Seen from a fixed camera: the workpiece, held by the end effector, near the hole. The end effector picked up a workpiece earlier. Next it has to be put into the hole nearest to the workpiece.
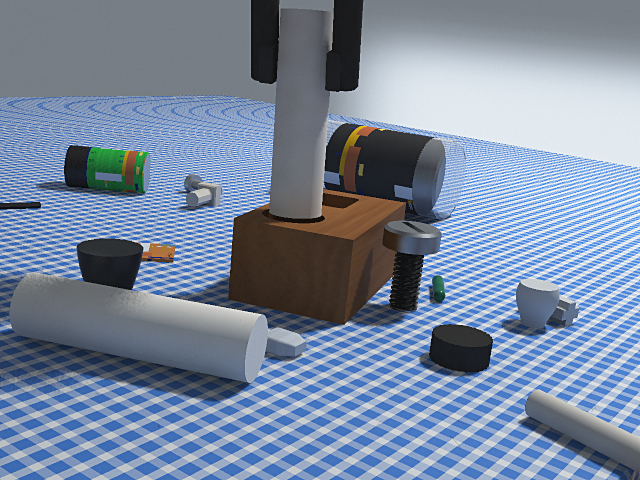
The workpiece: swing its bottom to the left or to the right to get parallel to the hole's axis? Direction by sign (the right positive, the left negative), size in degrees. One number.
-1

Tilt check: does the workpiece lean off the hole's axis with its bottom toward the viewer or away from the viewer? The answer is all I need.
Toward

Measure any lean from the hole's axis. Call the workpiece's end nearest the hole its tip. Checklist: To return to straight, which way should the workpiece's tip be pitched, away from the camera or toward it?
The tip should be pitched 2° away from the camera.

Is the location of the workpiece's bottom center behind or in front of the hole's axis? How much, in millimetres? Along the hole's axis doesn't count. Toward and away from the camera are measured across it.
Unclear from this view: probably between 4.0 mm in front and 6.0 mm behind. I'd look again from closer, or from another side.
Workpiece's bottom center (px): (295, 213)
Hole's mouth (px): (293, 215)
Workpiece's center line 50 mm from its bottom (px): (301, 118)
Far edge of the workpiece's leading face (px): (295, 208)
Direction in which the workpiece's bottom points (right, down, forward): [-0.07, 0.97, 0.22]
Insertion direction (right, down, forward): [-0.10, 0.96, 0.26]
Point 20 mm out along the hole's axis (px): (296, 178)
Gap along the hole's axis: 0.7 mm
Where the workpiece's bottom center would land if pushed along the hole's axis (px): (295, 214)
